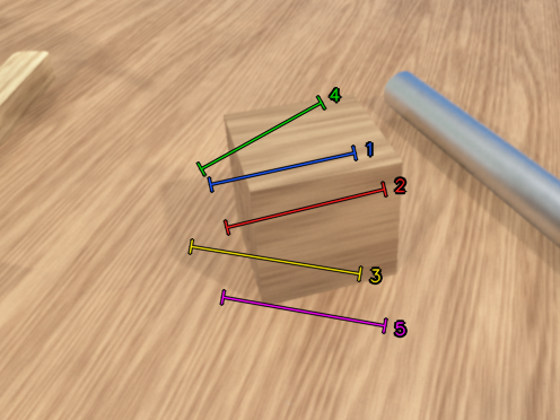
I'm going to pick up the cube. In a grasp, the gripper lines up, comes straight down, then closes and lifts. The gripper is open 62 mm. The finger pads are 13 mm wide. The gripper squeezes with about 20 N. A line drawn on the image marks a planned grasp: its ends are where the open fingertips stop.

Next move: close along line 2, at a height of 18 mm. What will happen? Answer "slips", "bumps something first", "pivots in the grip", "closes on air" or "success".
success
